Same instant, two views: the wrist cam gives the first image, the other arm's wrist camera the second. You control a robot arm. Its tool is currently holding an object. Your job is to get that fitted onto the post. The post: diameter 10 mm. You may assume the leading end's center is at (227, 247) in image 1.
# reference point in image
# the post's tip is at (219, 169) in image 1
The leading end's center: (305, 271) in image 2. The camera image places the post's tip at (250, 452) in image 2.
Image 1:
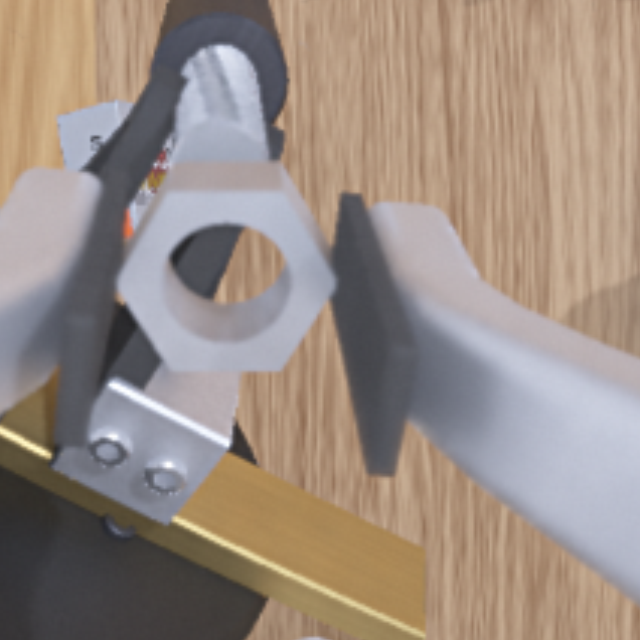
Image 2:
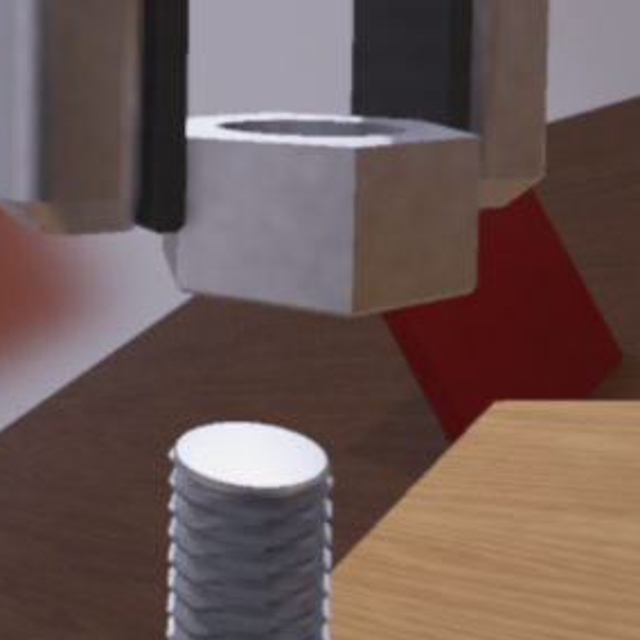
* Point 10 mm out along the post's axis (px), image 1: (219, 200)
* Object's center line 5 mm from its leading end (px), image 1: (226, 268)
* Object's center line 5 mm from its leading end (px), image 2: (307, 187)
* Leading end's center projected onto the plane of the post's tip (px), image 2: (301, 473)
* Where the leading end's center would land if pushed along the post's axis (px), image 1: (227, 206)

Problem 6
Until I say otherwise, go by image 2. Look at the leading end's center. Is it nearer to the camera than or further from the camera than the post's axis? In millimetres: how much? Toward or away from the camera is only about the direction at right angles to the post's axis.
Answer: 2.3 mm nearer

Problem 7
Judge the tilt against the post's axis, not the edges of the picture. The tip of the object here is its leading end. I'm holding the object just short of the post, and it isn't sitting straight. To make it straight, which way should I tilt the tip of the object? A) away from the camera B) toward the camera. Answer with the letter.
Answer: B

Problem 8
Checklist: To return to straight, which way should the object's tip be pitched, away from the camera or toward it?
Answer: The tip should be pitched 1.5° toward the camera.

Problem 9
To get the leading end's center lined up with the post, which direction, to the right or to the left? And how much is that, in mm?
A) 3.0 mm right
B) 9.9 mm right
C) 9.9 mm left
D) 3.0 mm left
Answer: D

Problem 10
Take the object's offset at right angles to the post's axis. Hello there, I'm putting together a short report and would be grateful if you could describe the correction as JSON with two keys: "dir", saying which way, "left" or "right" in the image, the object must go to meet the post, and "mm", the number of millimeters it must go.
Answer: {"dir": "left", "mm": 3.0}
